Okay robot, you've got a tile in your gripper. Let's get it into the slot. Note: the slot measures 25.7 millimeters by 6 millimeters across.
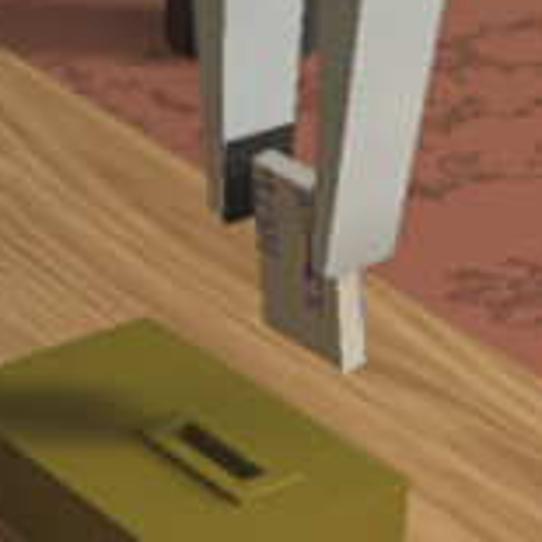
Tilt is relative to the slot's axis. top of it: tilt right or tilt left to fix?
right

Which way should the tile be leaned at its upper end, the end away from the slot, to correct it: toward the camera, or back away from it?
Back away from it

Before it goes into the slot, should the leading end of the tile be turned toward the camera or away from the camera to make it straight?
toward

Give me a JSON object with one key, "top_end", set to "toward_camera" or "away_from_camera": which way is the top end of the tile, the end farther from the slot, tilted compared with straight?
{"top_end": "toward_camera"}

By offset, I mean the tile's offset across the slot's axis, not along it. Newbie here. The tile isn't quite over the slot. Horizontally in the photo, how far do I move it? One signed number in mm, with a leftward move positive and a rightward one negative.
+19.2 mm

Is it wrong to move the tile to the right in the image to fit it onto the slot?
Yes

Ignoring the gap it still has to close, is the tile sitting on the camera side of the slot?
No
